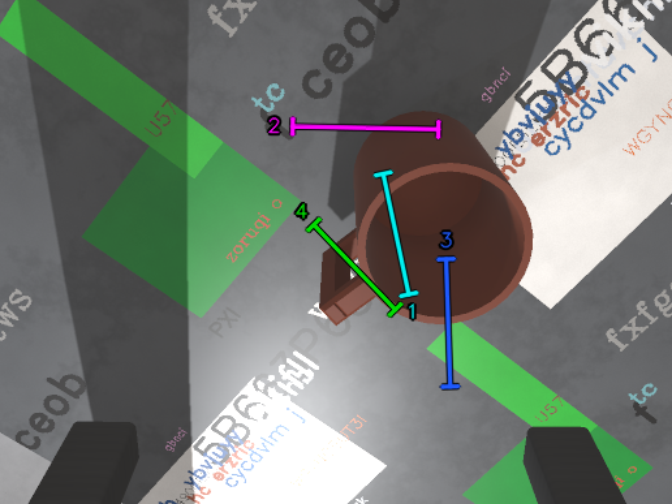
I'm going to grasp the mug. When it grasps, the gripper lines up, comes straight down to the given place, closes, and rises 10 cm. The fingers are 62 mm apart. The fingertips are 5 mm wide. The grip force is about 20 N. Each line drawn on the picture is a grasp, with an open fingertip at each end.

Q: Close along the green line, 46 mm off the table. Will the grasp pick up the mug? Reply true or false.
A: true
